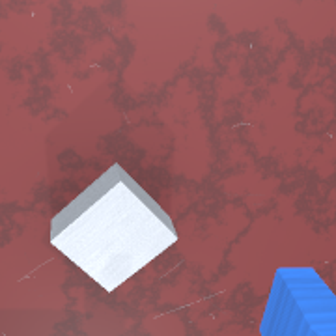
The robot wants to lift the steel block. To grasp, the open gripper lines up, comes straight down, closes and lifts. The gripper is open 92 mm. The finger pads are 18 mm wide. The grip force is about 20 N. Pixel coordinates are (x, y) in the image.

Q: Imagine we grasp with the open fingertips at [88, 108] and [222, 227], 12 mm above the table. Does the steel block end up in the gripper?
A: No
